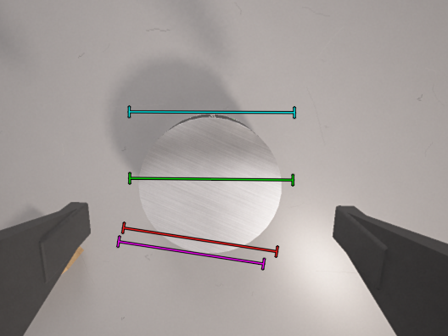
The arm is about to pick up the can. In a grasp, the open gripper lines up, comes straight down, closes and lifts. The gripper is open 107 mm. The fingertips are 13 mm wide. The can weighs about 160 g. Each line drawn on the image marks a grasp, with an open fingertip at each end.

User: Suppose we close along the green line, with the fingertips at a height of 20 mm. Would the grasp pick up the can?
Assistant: Yes.
